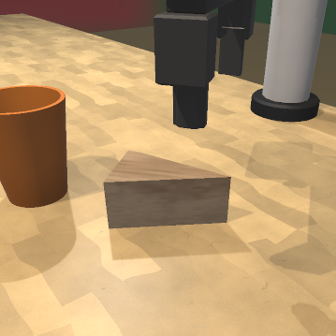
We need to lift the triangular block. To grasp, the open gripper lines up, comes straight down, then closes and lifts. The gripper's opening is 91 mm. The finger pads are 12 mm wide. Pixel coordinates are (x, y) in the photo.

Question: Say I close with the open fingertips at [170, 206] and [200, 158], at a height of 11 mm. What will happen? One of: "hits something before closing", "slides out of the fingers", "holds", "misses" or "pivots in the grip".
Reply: hits something before closing
